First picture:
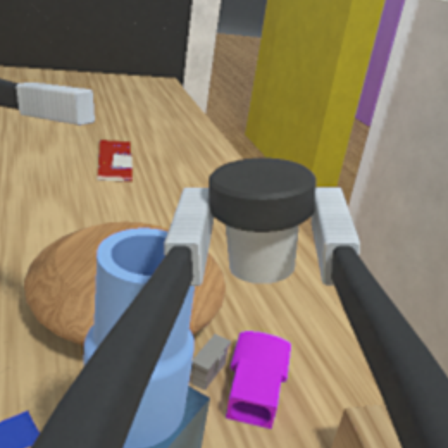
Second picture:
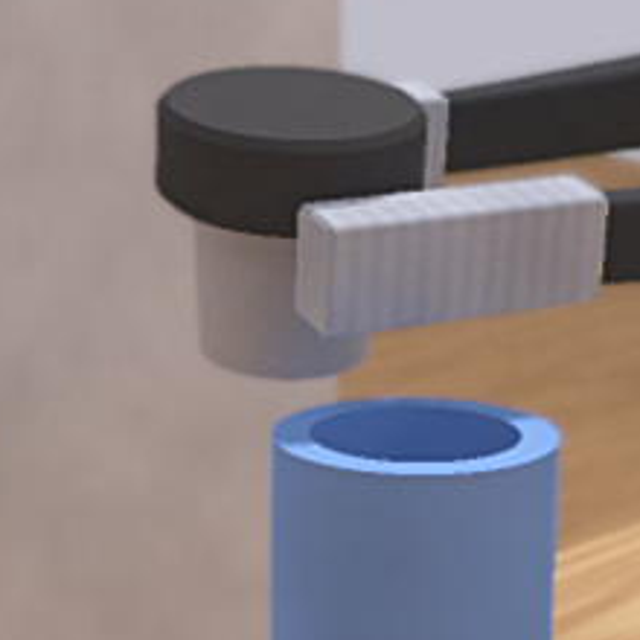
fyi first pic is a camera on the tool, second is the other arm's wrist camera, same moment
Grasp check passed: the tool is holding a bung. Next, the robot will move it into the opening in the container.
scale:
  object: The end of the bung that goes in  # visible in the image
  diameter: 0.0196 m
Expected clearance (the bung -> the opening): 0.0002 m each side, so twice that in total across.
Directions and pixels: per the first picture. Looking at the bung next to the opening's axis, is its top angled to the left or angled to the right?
Left
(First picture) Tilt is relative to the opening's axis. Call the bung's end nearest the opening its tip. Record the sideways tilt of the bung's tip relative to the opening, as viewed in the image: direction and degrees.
Right, 10°
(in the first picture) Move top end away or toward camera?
toward
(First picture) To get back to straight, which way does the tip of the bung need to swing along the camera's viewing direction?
Away from the camera
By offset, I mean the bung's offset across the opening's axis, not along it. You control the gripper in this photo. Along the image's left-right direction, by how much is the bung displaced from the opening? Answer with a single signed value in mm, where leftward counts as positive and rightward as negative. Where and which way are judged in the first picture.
-31 mm
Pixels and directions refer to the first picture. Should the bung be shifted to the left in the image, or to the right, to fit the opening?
It should be shifted to the left.
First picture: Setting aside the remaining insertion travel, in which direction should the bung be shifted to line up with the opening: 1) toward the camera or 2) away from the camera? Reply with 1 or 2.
2
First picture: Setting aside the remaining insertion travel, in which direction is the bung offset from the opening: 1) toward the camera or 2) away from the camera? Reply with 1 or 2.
1
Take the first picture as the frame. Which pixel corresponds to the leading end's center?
[262, 265]
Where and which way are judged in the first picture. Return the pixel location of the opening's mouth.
[149, 254]
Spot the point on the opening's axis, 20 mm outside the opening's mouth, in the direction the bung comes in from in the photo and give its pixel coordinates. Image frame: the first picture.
[155, 188]
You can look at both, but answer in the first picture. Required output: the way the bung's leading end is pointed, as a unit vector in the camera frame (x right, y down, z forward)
[0.00, 0.92, 0.40]
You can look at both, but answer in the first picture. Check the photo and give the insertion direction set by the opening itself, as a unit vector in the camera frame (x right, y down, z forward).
[-0.17, 0.88, 0.44]
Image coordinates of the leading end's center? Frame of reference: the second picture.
[283, 345]
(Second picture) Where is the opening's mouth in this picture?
[415, 433]
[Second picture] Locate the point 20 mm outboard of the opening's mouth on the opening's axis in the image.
[420, 223]
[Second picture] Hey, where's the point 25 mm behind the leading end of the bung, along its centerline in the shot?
[292, 118]
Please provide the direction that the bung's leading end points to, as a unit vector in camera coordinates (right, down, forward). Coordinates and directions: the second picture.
[-0.08, 0.92, 0.39]
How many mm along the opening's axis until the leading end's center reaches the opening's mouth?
2 mm
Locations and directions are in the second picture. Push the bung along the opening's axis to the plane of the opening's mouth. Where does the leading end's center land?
[283, 361]
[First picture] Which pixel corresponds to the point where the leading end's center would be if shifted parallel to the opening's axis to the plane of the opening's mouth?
[261, 271]
